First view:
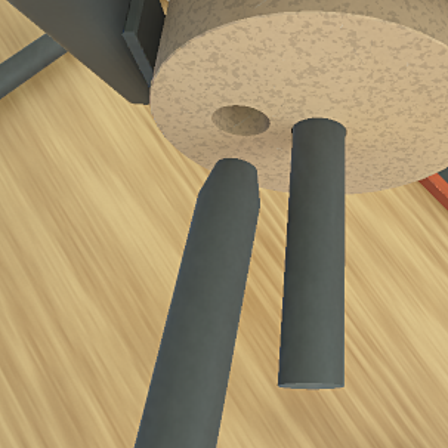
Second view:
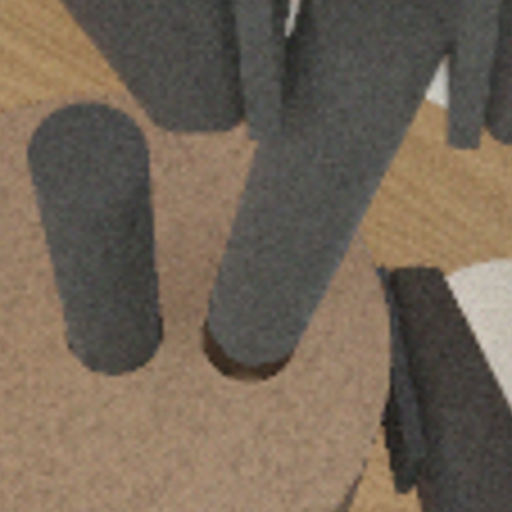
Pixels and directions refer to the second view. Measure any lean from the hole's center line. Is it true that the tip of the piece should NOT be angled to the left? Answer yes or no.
yes

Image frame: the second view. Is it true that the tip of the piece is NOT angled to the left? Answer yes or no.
no

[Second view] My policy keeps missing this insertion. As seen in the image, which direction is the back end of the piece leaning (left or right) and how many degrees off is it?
Right, 5.2 degrees

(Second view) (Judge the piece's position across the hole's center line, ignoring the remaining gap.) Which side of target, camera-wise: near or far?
Near.

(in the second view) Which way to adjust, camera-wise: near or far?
Far.

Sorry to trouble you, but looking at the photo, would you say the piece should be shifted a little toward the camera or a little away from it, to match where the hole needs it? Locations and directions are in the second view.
away

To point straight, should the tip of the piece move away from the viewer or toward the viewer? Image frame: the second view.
toward
